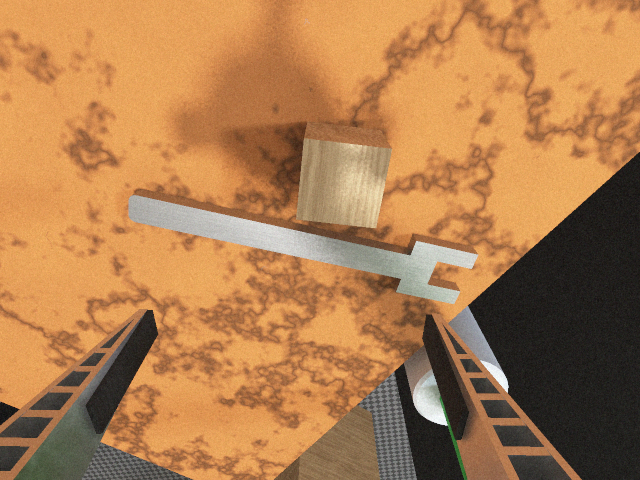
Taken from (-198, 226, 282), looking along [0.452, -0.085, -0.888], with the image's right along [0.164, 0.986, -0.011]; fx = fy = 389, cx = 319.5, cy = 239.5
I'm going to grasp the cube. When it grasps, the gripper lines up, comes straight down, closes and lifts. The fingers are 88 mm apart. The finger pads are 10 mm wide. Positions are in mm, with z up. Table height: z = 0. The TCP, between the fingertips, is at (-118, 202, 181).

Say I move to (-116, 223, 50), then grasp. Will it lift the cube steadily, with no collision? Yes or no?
Yes

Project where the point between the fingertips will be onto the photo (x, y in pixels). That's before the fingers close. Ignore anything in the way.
(340, 184)

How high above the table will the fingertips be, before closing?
50 mm

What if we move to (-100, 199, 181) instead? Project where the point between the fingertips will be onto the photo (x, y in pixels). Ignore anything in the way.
(291, 364)

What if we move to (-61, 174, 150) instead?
(261, 382)

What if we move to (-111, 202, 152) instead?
(299, 290)

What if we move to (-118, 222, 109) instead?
(341, 222)
